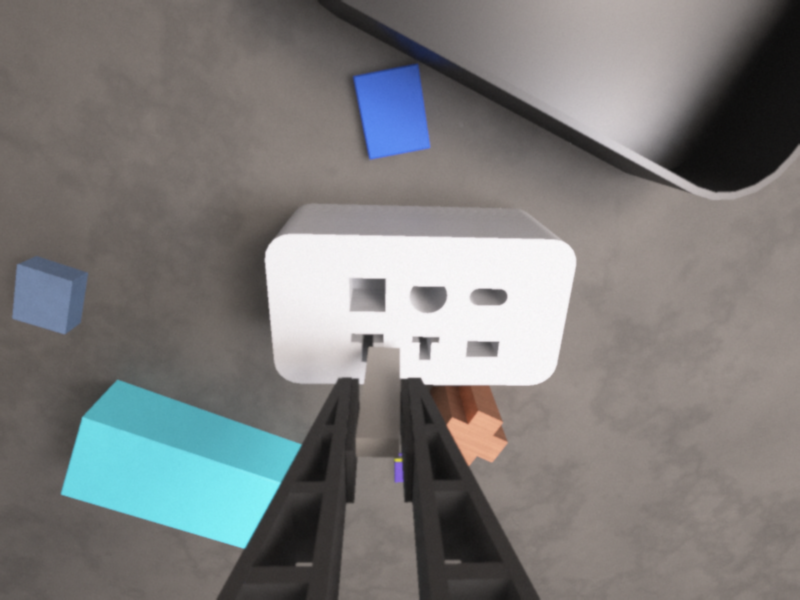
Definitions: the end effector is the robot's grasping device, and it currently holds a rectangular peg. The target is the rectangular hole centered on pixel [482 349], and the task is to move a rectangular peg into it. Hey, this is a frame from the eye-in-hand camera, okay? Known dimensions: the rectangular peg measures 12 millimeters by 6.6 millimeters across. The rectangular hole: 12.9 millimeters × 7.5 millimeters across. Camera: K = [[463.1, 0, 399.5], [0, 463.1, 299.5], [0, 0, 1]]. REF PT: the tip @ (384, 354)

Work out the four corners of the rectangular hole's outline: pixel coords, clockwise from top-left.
(466, 340), (499, 340), (497, 357), (465, 357)
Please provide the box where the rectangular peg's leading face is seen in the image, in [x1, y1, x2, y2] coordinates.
[368, 346, 400, 362]
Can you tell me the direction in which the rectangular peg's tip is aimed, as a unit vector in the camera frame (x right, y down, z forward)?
[0.01, -0.38, 0.92]
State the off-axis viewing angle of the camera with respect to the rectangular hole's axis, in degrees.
32
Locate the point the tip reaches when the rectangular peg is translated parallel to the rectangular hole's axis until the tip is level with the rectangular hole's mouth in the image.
(384, 350)
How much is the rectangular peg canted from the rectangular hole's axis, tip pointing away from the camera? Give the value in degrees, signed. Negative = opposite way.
1
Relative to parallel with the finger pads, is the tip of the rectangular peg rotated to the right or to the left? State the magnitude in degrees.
3 deg right
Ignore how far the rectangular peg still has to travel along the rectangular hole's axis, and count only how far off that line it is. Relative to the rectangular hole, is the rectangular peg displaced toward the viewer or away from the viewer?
Toward the viewer
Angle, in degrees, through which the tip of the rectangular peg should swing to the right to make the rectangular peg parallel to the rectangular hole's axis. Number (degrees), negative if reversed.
-2
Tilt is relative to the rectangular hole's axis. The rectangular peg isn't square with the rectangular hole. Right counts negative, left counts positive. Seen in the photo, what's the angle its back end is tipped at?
2°
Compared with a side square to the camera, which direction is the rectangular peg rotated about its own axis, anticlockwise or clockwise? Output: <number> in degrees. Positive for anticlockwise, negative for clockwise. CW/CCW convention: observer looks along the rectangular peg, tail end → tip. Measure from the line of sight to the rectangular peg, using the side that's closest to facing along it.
3
